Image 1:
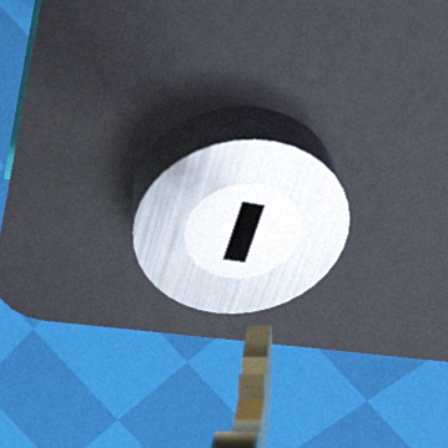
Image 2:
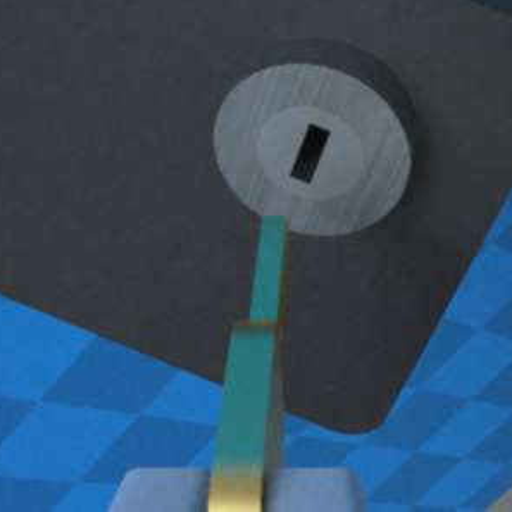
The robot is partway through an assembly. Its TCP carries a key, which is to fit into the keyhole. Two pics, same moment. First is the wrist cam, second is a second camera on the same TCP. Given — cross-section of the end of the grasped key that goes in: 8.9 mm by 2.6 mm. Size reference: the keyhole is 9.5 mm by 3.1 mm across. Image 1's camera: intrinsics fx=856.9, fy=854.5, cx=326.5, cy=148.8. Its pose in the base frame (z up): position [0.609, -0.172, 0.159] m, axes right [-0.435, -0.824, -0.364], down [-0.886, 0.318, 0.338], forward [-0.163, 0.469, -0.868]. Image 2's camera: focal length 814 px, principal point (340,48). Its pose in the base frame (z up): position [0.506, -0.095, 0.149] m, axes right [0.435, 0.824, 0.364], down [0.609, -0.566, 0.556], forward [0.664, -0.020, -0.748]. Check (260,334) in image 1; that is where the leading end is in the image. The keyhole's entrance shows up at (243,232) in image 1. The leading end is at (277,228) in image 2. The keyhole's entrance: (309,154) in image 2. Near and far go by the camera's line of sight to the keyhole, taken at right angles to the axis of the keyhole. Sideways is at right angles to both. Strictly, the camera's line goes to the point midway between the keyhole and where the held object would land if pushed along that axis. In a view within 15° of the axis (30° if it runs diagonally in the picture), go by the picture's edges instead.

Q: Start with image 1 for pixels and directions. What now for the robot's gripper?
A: Tilt the key's tail end 11 degrees right and 5 degrees to the far side, pivoting on its leading end. Turn it 18 degrees clockwise, as seen from its tail end. Move the key 1 mm to the near side. Then push it straight in.
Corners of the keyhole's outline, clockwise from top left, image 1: (241,200), (266,204), (245,262), (222,259)
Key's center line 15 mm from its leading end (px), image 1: (249,440)
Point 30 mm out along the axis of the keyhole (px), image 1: (278,418)
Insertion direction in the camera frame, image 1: [-0.19, -0.53, 0.83]
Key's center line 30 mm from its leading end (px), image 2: (253,469)
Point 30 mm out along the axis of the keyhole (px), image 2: (243,310)
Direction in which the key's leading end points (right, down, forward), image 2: [0.00, -0.48, 0.88]
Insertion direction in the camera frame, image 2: [0.19, -0.42, 0.89]
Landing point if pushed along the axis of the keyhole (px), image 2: (311,148)
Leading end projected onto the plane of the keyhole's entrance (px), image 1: (242,238)
